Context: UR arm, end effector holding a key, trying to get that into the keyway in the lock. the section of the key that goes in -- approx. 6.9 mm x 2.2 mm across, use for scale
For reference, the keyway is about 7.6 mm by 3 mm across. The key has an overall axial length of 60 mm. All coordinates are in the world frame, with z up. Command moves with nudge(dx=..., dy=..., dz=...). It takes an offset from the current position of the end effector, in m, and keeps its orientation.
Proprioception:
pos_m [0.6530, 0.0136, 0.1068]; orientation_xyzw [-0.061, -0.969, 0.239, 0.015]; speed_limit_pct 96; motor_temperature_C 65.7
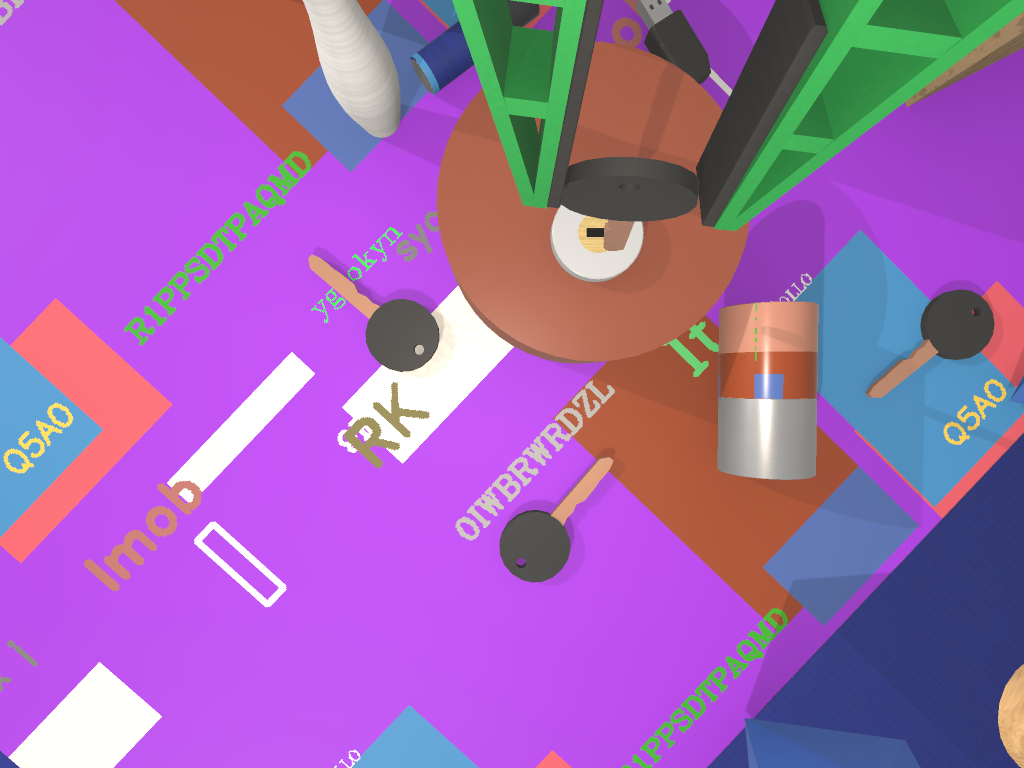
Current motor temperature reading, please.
65.7 C
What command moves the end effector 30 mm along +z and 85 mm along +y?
nudge(dx=0.0000, dy=0.0850, dz=0.0300)
